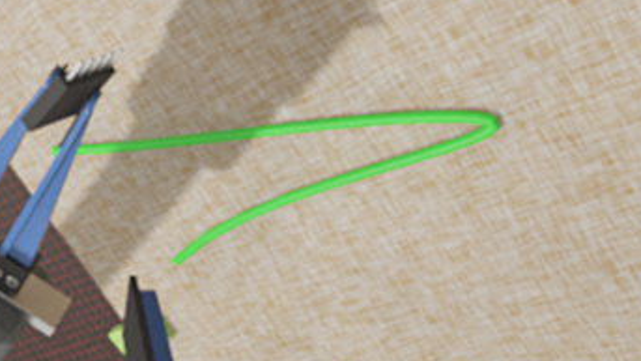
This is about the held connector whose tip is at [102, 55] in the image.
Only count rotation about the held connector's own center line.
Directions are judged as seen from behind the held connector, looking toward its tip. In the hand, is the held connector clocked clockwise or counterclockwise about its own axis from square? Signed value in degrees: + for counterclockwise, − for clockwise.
24
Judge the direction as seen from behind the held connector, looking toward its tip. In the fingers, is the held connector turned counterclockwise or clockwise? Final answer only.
Counterclockwise
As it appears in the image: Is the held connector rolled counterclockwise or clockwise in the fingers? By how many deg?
Clockwise, 24°
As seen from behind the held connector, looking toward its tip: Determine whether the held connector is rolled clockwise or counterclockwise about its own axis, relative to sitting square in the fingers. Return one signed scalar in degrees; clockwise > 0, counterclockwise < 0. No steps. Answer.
-24
